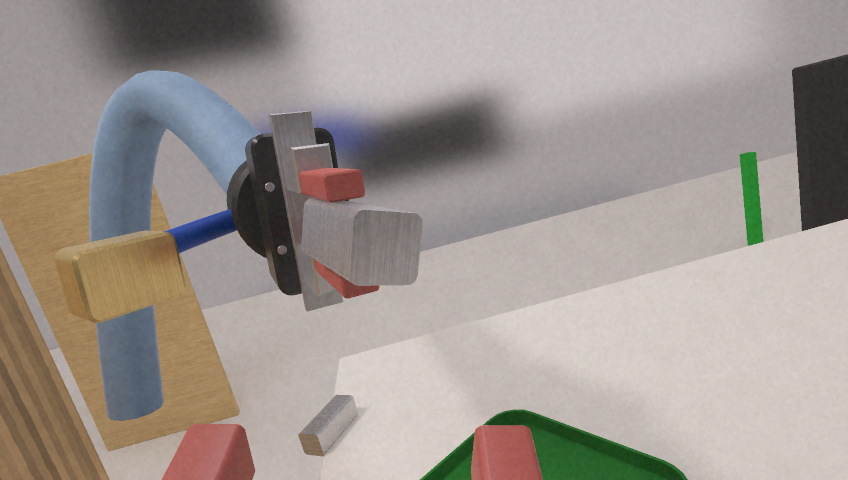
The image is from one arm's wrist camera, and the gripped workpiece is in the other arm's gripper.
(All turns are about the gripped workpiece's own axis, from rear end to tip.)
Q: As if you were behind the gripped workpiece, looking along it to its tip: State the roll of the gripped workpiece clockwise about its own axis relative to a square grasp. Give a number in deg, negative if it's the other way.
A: -14.2
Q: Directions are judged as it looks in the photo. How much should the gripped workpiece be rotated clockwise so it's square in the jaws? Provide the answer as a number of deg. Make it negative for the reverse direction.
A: -14.2
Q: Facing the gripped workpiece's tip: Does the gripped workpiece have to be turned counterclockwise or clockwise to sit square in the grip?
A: counterclockwise
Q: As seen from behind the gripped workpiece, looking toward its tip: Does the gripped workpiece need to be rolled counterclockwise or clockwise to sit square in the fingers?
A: clockwise
